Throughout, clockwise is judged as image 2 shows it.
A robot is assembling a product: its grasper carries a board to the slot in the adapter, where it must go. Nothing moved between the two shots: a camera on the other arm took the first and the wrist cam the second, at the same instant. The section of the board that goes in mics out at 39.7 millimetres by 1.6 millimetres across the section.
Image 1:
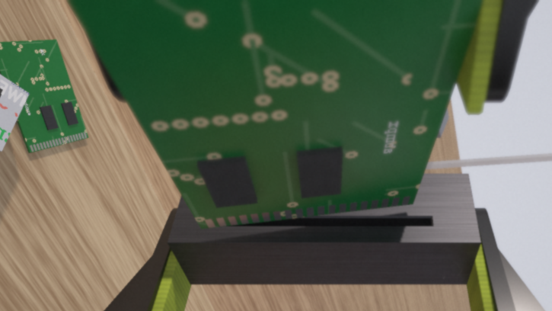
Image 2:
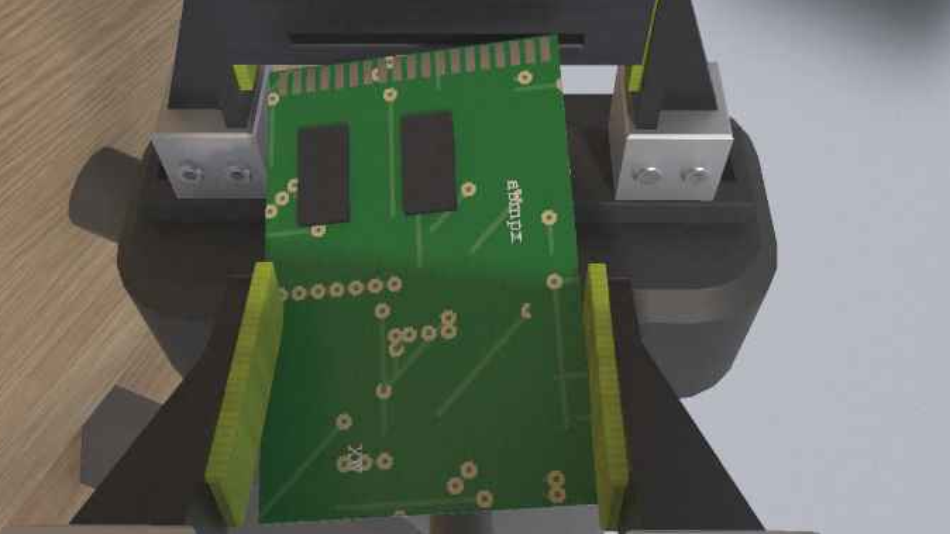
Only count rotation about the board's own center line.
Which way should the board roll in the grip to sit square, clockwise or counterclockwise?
Clockwise
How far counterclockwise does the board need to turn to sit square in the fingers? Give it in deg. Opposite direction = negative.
-9
